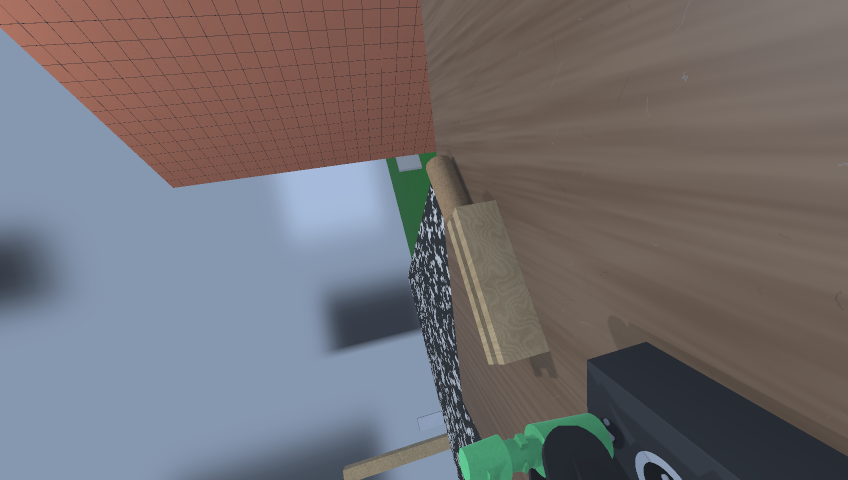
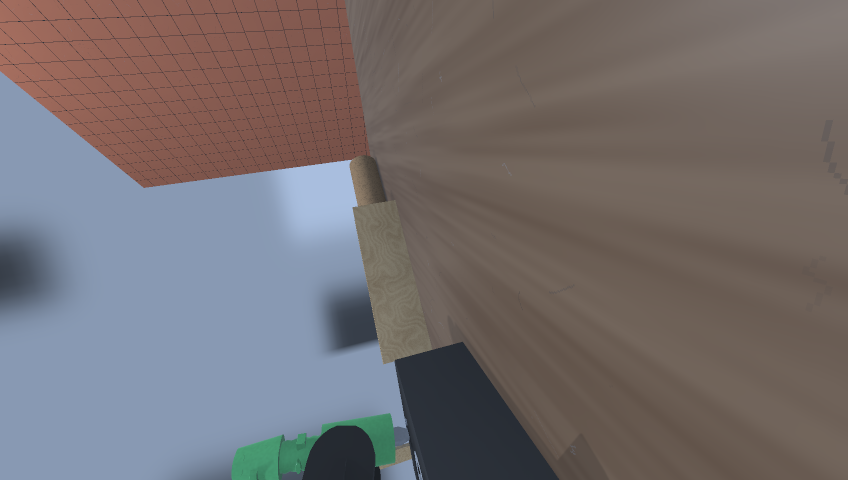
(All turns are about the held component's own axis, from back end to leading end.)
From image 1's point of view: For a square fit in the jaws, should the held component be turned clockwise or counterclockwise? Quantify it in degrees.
Clockwise, 26 deg
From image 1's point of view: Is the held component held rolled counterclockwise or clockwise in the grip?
Counterclockwise
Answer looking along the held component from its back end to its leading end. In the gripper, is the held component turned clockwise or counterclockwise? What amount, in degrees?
Counterclockwise, 26 deg
